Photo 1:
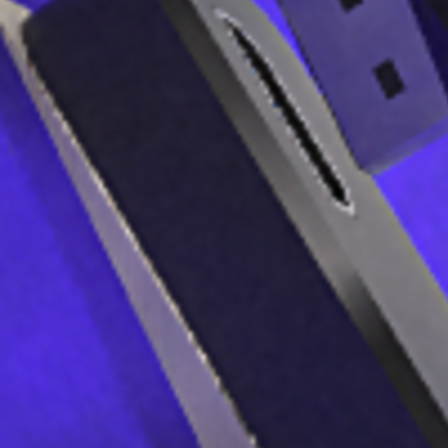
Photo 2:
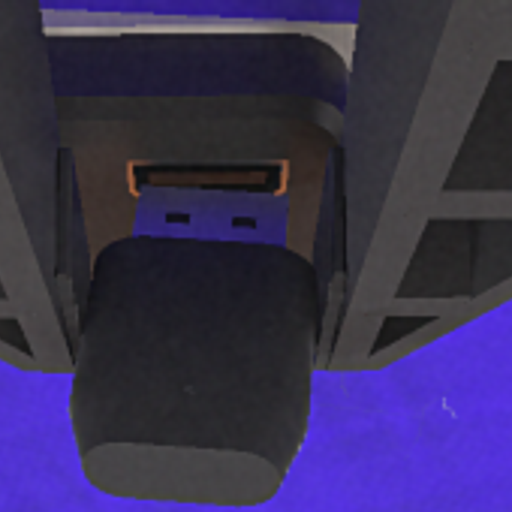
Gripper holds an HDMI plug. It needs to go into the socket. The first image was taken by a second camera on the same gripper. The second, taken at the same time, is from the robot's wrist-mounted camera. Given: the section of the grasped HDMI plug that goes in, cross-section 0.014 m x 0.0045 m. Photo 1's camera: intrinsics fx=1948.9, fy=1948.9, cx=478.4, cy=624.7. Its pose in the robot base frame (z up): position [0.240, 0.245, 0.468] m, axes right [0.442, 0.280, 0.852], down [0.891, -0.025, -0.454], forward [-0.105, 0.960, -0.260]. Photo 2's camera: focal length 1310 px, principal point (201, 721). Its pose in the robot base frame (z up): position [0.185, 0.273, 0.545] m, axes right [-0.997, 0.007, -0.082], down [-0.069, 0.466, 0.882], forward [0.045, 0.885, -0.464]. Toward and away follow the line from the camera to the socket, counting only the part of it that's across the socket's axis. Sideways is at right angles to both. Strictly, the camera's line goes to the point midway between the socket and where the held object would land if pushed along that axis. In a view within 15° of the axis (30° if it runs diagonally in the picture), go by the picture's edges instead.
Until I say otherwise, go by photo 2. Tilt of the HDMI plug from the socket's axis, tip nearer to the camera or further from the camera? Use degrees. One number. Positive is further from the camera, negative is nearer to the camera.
0
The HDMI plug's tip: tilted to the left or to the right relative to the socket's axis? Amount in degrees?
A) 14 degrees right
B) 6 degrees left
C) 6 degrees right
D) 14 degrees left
C
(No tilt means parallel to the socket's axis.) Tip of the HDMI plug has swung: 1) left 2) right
2
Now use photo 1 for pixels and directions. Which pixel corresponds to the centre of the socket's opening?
(290, 115)
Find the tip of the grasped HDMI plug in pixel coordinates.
(322, 80)
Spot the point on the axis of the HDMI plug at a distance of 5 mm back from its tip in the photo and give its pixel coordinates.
(389, 39)
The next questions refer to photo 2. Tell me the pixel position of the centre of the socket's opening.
(207, 184)
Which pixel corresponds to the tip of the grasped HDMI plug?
(215, 207)
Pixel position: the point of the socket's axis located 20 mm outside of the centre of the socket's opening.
(208, 340)
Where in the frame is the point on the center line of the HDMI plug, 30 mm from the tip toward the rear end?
(183, 455)
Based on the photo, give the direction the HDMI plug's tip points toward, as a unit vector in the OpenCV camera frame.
[0.09, -0.88, 0.46]
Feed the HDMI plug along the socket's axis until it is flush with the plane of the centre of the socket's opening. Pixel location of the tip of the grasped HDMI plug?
(214, 186)
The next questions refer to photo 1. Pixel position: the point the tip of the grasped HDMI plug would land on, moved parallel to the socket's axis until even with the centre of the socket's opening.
(286, 107)
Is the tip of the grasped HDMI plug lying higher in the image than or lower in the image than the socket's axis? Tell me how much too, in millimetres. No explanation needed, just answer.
higher, 0.5 mm
